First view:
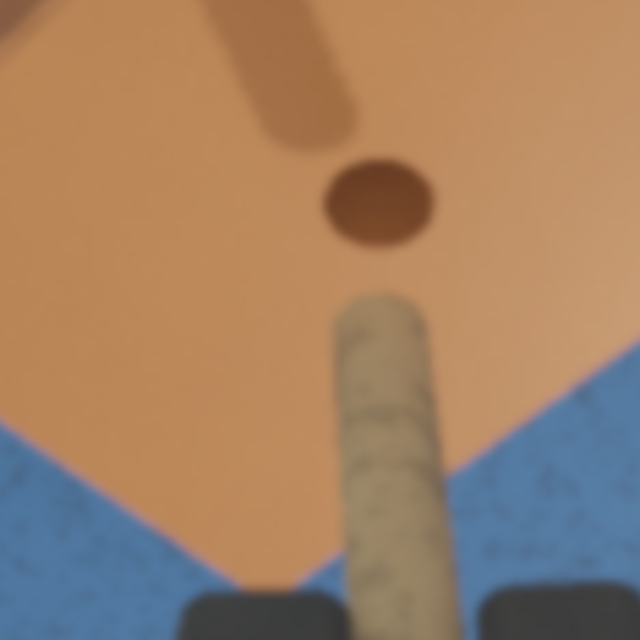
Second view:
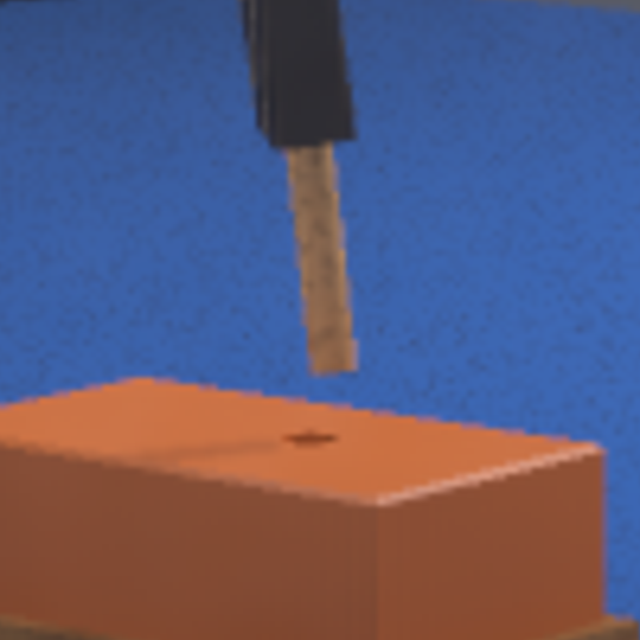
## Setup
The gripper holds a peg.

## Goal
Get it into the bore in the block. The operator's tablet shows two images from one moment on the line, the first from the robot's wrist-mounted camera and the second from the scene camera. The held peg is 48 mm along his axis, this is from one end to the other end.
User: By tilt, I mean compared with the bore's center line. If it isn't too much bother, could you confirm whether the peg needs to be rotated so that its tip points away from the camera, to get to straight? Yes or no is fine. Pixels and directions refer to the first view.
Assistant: No
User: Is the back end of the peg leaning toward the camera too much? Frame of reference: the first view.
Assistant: Yes
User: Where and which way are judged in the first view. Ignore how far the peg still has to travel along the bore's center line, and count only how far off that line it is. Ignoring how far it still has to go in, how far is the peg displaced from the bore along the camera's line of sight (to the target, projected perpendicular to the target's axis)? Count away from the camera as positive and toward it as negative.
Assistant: +3.5 mm
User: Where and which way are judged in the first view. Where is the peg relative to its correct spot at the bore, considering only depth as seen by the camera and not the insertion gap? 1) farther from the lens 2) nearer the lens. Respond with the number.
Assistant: 1
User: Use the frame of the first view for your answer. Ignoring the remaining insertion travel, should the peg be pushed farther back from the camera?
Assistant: No.
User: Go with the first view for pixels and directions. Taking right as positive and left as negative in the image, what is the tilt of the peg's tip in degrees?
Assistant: -2°
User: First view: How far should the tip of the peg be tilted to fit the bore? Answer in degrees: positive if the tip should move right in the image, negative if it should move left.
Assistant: +2°
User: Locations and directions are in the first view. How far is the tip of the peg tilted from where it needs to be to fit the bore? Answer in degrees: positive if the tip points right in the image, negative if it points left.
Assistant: -2°
